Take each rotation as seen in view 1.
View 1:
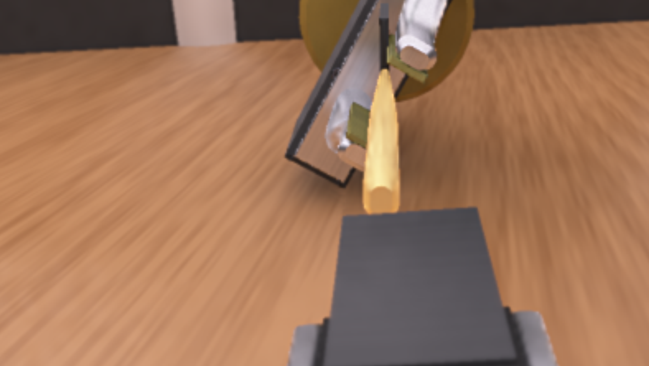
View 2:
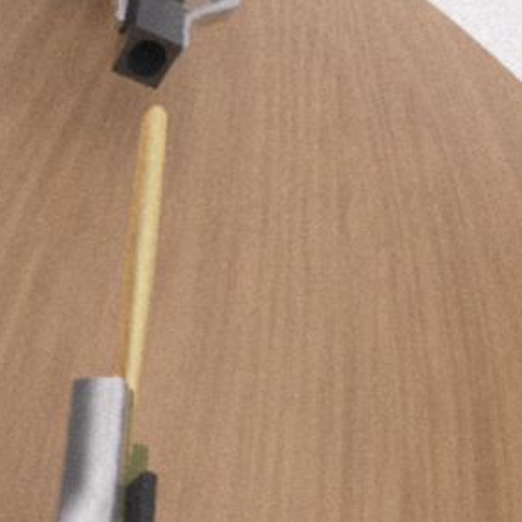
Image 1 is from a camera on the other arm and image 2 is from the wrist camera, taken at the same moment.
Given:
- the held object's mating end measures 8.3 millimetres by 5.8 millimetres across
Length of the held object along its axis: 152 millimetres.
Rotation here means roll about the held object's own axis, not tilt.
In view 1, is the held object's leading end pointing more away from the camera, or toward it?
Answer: Toward

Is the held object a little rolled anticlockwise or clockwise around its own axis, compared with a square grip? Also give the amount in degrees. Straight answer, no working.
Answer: Anticlockwise, 30 degrees

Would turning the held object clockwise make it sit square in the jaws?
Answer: Yes
